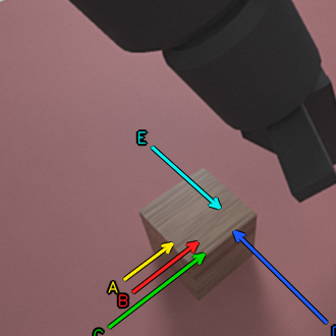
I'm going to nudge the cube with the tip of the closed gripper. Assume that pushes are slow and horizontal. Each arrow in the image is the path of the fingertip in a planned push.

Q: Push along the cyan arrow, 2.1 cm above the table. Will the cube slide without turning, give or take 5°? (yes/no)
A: no
